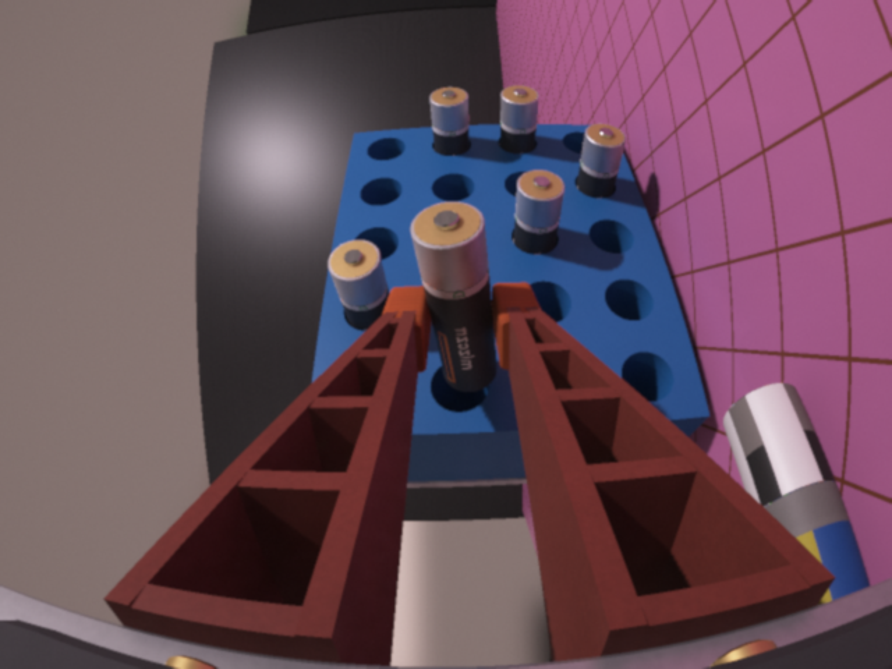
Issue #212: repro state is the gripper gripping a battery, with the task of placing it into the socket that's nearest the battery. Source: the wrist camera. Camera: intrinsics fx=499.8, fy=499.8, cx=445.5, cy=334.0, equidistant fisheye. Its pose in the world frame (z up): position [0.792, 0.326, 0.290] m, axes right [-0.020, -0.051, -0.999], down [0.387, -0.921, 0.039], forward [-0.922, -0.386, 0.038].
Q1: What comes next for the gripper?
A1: Tilt the battery's tail end 4 degrees to the right and 6 degrees nearer to the camera, pivoting on its tip. Shift the battery 3 mm to the left and 3 mm nearer to the camera. Then slide it straight in.

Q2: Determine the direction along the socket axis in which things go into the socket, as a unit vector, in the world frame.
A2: [-0.58, -0.82, 0.00]

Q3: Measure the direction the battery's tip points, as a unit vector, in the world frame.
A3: [-0.48, -0.87, -0.07]

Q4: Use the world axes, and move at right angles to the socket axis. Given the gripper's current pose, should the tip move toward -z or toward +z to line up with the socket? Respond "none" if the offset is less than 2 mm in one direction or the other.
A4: +z

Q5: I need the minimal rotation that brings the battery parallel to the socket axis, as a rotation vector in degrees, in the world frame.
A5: [-3, 2, -6]
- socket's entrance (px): [459, 385]
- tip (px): [470, 369]
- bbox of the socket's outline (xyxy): [430, 360, 488, 412]
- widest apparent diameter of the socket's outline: 58 px
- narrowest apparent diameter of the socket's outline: 52 px
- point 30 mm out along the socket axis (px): [455, 324]
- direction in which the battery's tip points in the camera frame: [0.13, 0.62, 0.78]
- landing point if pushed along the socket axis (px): [470, 376]
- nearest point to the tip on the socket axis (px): [459, 379]
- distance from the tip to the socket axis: 4 mm
